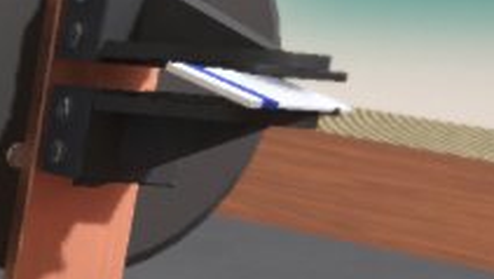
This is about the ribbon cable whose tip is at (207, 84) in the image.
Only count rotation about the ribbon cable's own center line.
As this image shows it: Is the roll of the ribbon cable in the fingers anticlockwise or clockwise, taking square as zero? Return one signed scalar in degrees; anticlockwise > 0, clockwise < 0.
-18
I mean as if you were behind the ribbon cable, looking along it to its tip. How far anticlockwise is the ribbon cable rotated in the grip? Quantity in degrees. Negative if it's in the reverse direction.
+18
